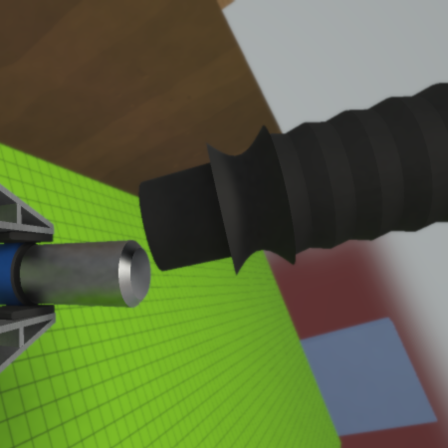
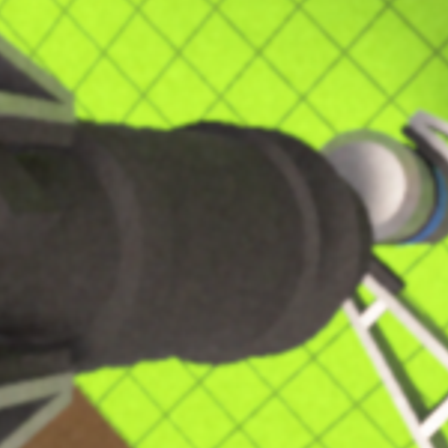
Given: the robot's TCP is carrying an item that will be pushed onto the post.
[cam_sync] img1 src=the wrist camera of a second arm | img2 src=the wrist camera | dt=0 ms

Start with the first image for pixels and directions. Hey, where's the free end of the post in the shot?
(141, 273)
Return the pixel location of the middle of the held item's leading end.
(152, 227)
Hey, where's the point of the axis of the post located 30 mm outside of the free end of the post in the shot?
(275, 273)
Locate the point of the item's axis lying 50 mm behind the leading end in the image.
(394, 167)
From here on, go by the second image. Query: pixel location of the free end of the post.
(360, 184)
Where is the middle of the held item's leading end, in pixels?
(303, 240)
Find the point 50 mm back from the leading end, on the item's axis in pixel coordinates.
(107, 244)
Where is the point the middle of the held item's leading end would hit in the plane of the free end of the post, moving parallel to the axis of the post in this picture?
(306, 240)
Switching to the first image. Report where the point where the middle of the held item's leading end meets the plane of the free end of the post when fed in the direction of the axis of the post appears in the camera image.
(140, 227)
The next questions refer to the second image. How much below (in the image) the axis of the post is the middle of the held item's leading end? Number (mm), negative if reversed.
8.0
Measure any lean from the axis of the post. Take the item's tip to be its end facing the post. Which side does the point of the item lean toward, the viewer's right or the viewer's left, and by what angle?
The viewer's right, 16°
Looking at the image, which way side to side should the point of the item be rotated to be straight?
Left
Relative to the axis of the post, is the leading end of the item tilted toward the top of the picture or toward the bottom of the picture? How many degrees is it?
0°
